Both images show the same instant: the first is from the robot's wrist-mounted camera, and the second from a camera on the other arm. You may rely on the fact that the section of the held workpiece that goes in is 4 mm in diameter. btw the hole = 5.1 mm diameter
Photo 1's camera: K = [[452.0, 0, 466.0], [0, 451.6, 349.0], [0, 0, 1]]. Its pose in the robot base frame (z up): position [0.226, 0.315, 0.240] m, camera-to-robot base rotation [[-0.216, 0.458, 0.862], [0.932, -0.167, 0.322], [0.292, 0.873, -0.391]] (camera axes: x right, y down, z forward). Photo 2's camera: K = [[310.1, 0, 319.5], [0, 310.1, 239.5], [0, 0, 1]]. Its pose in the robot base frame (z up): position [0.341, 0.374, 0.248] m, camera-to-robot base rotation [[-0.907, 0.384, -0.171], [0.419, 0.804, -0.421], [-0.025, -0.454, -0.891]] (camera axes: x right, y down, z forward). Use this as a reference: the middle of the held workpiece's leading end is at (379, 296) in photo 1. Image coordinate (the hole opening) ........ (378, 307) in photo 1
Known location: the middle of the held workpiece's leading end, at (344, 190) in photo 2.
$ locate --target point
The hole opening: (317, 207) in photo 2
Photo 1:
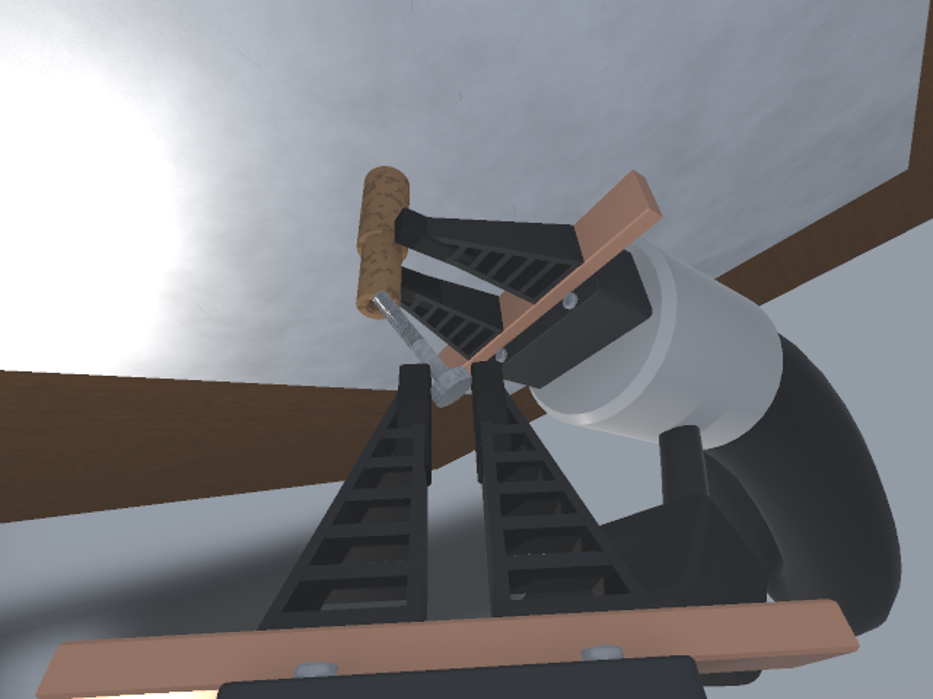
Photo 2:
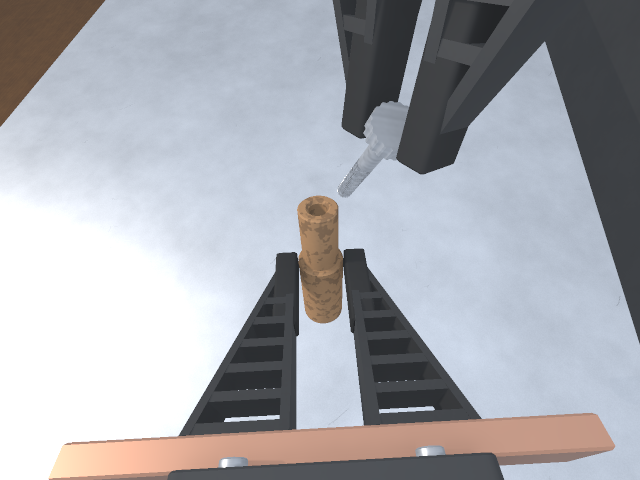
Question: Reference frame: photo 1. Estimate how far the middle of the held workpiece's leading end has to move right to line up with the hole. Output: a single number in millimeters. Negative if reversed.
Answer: -0.2
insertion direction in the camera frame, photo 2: [0.04, 0.69, 0.72]
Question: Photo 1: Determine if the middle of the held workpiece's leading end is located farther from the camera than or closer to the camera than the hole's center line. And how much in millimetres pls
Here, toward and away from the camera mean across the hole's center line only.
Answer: closer, 7.6 mm
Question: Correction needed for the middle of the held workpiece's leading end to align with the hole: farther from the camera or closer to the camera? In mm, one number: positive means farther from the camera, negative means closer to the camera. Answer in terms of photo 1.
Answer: 7.6
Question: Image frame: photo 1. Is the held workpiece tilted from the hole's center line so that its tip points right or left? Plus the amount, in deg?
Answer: left, 34°
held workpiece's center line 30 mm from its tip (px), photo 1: (455, 391)
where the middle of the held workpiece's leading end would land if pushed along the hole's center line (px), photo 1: (380, 287)
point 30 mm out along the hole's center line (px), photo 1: (370, 416)
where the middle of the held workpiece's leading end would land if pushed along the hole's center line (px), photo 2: (344, 199)
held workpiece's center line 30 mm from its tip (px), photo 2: (396, 126)
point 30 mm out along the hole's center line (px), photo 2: (311, 88)
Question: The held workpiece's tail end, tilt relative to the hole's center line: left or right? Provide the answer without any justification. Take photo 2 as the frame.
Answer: right
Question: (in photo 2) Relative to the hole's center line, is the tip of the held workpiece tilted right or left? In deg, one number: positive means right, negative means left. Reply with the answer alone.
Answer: -15
